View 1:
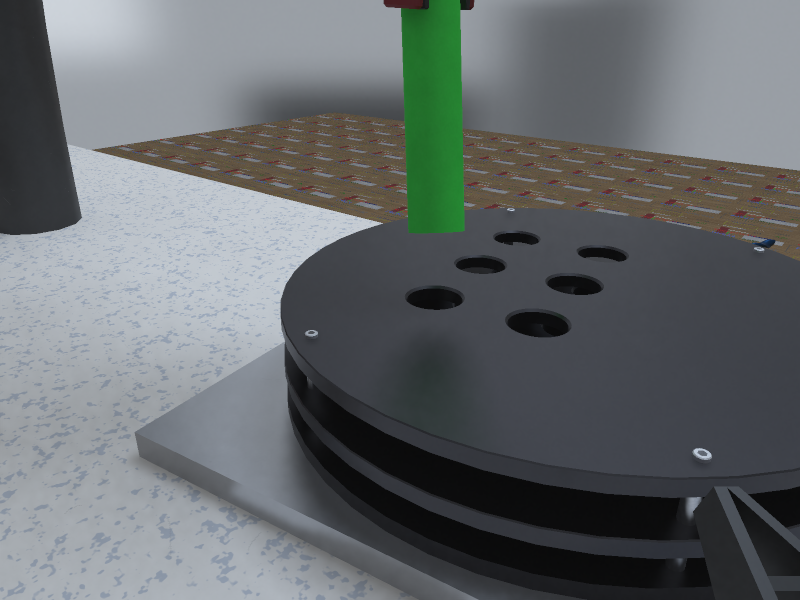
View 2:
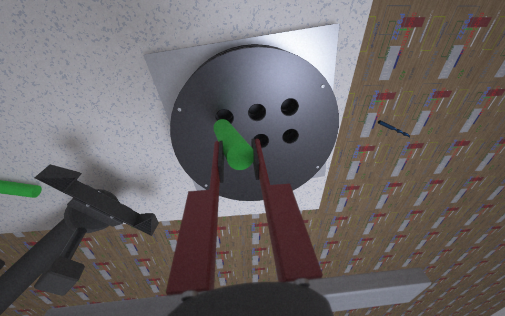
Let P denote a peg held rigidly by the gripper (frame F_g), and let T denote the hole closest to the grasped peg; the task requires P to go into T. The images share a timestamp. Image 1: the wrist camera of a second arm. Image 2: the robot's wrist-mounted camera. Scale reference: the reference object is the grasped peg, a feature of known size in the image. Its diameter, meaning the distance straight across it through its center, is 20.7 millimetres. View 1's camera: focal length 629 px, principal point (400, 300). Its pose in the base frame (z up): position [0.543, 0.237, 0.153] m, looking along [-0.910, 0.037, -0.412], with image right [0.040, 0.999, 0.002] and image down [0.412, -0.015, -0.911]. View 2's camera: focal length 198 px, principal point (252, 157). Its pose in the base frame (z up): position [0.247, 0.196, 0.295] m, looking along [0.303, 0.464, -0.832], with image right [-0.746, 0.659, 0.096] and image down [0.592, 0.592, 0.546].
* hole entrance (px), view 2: (224, 118)
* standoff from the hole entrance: 27.4 mm
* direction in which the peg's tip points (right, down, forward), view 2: [-0.28, -0.35, 0.89]
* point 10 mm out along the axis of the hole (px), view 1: (435, 273)
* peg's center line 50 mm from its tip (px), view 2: (229, 139)
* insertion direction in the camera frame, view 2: [-0.10, -0.55, 0.83]
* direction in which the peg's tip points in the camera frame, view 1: [0.04, 0.99, 0.15]
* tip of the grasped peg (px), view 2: (222, 128)
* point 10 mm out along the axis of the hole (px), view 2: (224, 121)
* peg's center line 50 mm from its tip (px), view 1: (432, 90)

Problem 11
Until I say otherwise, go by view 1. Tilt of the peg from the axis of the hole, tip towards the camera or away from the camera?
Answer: towards
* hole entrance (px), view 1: (434, 297)
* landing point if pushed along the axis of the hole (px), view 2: (223, 119)

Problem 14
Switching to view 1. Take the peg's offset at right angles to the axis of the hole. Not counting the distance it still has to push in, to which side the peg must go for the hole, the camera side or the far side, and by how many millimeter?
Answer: To the far side, 2.4 mm.

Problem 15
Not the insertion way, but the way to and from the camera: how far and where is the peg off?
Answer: 2.4 mm too close to the camera
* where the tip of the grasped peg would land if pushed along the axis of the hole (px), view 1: (434, 299)
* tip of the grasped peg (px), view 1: (436, 231)

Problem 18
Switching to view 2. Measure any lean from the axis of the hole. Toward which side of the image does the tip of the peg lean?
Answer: Left

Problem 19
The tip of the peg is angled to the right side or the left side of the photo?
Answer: It is angled to the left side.
